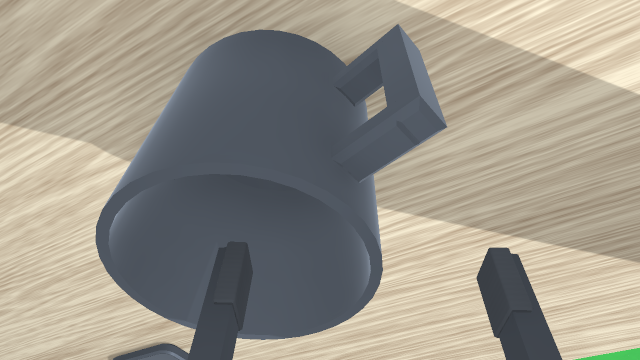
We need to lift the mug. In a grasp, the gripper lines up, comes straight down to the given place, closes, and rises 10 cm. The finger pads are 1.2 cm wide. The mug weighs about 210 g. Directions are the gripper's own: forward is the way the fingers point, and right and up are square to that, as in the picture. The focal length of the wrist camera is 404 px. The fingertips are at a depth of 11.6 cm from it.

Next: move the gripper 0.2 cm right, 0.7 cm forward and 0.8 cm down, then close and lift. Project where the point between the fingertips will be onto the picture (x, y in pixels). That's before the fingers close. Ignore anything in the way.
(367, 256)

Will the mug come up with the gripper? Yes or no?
Yes

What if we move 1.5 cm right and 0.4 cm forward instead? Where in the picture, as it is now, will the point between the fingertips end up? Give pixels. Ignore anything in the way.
(416, 249)

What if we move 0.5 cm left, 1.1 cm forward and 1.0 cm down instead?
(345, 251)

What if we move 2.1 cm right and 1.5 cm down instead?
(430, 292)

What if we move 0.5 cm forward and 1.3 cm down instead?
(361, 272)

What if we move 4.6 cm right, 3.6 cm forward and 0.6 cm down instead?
(488, 192)

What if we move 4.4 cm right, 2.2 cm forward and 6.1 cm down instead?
(456, 308)
